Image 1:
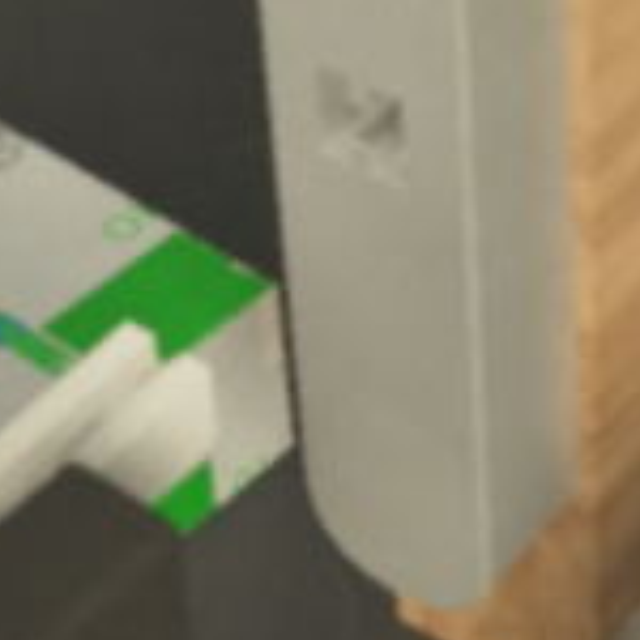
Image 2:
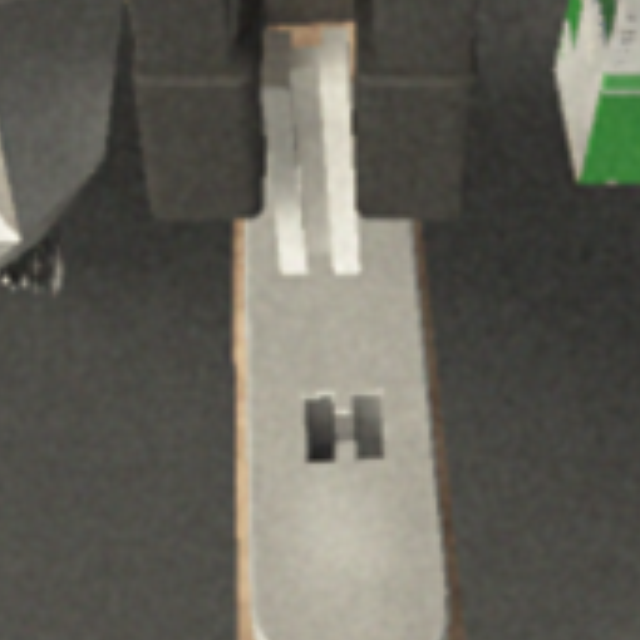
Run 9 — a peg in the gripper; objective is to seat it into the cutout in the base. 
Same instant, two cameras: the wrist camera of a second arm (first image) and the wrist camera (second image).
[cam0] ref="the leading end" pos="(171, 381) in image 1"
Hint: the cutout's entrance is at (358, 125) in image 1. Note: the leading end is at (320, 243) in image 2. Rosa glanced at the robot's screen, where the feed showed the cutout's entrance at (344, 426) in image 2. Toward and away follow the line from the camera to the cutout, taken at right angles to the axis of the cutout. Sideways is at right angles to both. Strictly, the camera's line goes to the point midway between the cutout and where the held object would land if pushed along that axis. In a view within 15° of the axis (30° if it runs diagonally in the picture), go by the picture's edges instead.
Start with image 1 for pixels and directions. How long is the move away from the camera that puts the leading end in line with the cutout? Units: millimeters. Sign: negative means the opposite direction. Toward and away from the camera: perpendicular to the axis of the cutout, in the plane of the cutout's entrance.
-4.6
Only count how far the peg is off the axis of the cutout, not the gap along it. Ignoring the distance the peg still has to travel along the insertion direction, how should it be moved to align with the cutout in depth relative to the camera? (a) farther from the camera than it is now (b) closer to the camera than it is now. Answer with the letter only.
b
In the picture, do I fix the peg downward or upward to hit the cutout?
Fix it upward in the picture.
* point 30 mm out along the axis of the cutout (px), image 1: (74, 364)
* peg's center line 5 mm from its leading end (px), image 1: (122, 427)
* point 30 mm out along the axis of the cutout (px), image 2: (335, 252)
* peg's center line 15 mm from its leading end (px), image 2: (312, 140)
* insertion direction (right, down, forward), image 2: [0.03, 0.66, 0.75]
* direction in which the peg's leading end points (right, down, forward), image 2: [0.04, 0.67, 0.74]
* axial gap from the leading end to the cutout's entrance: 23.0 mm
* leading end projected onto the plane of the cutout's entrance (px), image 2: (329, 374)
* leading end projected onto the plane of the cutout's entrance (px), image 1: (377, 200)
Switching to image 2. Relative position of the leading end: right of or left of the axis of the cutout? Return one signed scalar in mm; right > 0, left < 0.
-1.4
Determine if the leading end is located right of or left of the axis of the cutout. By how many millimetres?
1.4 mm left
